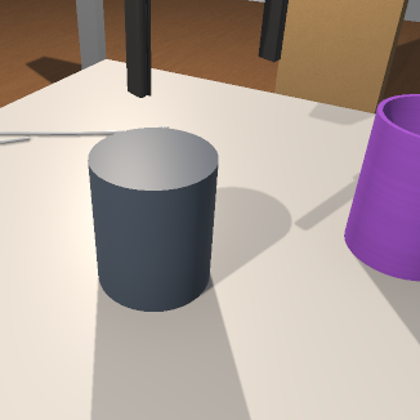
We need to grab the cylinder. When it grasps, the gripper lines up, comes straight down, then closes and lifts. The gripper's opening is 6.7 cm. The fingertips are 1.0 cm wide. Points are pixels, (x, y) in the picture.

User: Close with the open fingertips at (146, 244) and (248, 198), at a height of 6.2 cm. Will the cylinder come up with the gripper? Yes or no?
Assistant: No
